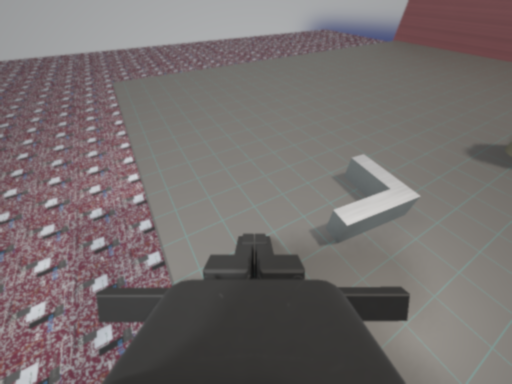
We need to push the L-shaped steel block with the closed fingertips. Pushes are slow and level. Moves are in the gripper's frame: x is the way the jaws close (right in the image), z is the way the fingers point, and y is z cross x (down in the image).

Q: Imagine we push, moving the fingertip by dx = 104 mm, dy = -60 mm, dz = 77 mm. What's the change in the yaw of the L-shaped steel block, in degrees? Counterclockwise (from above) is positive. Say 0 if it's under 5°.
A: -34

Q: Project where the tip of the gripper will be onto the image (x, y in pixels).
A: [357, 161]

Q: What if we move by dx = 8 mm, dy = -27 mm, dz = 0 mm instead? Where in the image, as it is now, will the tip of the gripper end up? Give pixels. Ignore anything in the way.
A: [265, 210]

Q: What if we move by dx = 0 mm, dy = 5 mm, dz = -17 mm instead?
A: [254, 268]

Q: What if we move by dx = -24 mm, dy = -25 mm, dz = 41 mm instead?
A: [226, 202]

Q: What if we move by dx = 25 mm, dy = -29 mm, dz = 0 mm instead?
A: [292, 208]

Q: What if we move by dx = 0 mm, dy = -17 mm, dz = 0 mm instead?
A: [254, 225]
